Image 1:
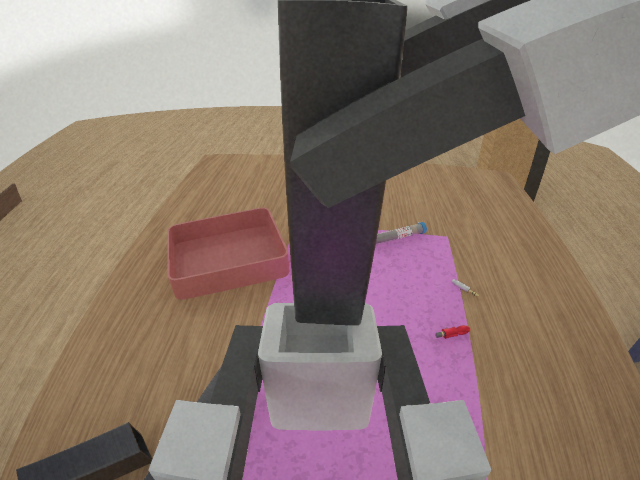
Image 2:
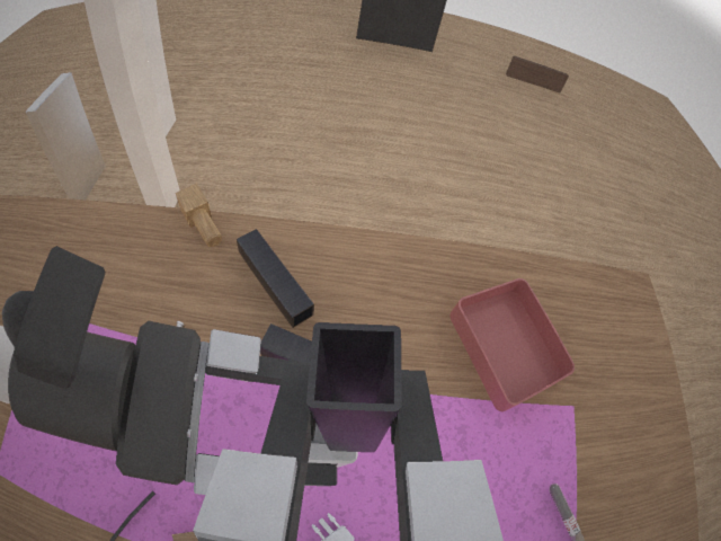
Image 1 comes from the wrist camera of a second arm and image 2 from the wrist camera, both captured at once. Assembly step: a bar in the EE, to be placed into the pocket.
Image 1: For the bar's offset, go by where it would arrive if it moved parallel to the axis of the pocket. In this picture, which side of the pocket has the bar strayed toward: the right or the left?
It has strayed toward the right.
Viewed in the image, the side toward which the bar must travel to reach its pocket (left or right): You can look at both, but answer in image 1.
Left
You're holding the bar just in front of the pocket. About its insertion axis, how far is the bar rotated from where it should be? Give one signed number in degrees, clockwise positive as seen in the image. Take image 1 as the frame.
+3.3°
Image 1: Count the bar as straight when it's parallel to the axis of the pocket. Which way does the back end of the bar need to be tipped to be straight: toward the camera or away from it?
The back end needs to be tipped away from the camera.
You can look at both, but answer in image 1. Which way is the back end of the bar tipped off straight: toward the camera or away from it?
The back end is tipped toward the camera.
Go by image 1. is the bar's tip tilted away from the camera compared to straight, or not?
yes
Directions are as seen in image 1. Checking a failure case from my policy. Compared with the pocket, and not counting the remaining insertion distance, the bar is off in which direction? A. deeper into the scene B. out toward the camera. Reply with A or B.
A
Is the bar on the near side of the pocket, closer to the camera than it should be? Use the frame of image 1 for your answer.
No
